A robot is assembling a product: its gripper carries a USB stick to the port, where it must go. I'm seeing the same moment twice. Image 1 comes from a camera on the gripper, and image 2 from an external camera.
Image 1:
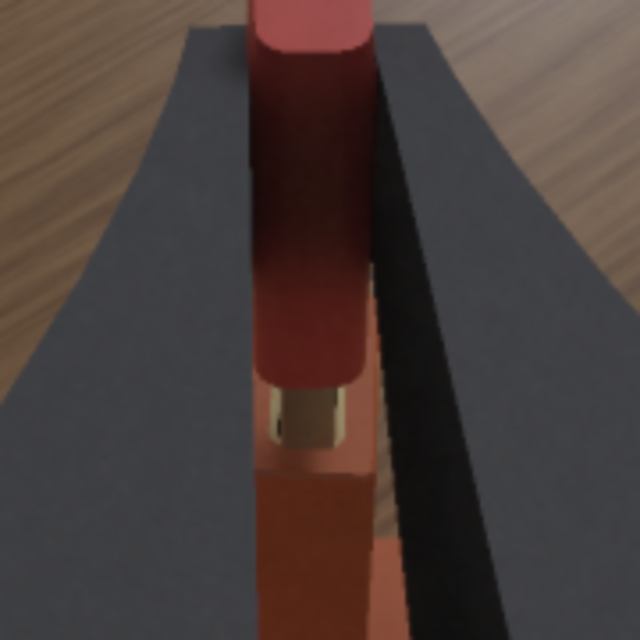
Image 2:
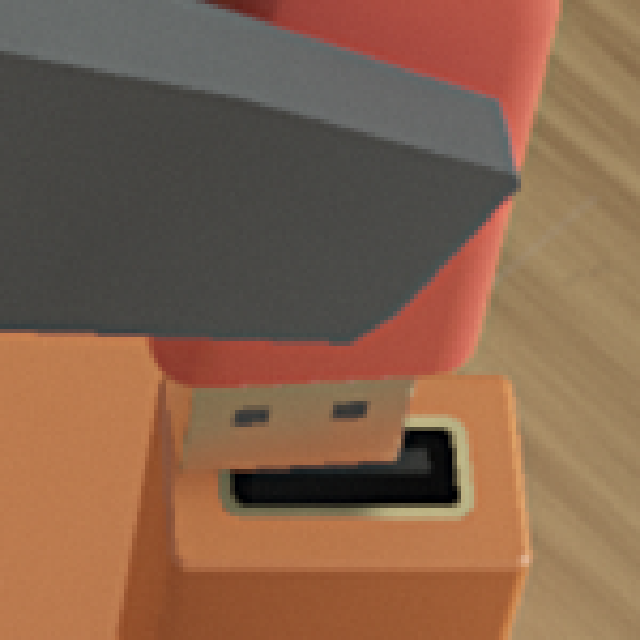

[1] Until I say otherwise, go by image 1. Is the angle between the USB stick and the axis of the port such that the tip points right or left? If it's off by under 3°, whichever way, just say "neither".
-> neither
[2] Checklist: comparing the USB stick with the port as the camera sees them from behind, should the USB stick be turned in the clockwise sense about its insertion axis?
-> Yes
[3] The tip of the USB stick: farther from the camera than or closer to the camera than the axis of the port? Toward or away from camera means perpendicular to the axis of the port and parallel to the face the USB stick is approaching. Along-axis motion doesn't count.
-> closer
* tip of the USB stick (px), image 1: (305, 390)
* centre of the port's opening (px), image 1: (309, 378)
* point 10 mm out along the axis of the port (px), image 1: (310, 308)
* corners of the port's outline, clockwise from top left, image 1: (284, 319), (339, 322), (335, 440), (277, 438)
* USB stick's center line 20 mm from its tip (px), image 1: (307, 241)
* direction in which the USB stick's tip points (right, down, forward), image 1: [0.01, 0.74, 0.68]
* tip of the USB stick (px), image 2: (283, 432)
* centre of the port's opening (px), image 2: (343, 467)
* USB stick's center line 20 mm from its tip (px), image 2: (323, 231)
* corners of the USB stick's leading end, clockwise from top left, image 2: (167, 402), (386, 389), (398, 461), (178, 475)
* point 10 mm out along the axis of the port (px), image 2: (364, 371)
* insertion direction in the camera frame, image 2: [-0.04, 0.63, 0.78]
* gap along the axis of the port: 0.34 cm
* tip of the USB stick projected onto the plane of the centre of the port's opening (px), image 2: (276, 463)
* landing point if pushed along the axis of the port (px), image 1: (305, 413)
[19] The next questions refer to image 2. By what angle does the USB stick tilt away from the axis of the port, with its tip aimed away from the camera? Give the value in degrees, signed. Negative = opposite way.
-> 0
